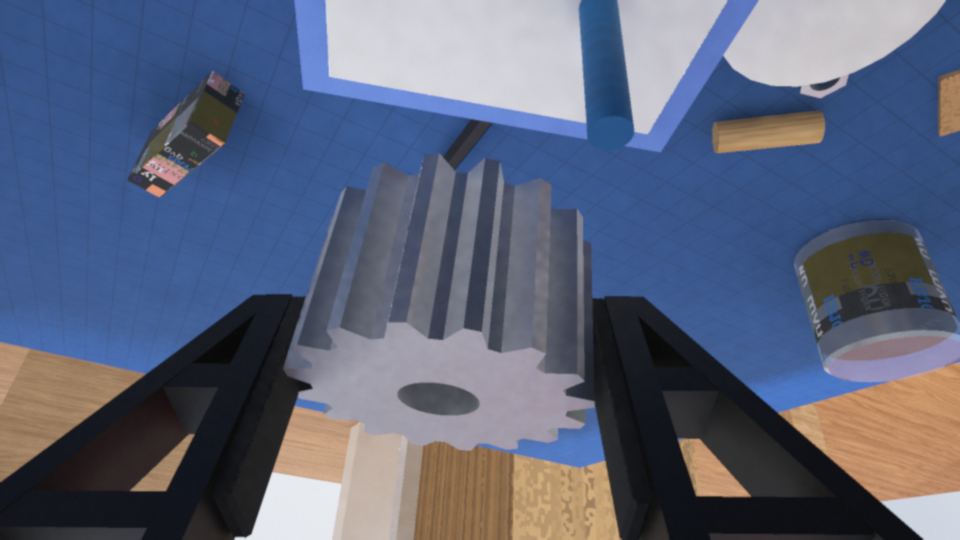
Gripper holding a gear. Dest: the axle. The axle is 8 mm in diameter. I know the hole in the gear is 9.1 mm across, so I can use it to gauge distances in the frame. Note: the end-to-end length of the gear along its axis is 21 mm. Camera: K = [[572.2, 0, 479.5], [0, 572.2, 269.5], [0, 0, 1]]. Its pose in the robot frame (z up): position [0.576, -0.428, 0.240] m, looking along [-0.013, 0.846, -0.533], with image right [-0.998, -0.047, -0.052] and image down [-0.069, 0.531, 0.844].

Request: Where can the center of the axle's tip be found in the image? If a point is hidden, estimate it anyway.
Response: (610, 133)
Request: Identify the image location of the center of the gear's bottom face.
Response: (460, 249)
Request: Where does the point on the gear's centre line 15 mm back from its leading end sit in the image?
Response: (445, 352)
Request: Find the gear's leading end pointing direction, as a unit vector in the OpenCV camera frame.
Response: [0.10, -0.81, 0.57]
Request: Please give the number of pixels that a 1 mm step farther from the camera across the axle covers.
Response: 4.3
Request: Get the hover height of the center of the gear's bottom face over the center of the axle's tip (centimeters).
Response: 3.12
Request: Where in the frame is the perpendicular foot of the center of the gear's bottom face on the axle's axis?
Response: (626, 291)
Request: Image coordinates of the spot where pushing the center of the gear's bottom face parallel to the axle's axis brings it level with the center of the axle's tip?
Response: (474, 87)
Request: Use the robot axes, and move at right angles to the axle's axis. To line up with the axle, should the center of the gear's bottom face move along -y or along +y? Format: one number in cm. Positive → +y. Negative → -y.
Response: 0.78
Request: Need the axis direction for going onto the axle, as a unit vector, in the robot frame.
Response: [0.00, 0.00, -1.00]
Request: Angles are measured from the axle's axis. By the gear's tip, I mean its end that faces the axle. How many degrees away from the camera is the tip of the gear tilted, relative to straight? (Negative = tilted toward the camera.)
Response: 3°
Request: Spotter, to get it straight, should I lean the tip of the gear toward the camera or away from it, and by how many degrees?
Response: Toward the camera, 3°
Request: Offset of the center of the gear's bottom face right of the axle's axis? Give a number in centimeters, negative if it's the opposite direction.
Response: -2.23
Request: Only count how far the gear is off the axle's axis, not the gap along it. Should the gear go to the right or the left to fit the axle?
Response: It should go to the right.
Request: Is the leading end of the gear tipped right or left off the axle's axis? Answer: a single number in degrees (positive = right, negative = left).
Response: 2
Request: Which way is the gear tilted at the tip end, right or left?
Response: Right
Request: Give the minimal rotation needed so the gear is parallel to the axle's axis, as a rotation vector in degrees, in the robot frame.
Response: [-3, -3, 0]
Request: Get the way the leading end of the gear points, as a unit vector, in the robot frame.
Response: [-0.05, 0.05, -1.00]
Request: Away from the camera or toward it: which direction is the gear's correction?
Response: Away from the camera.
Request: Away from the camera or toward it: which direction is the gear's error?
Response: Toward the camera.
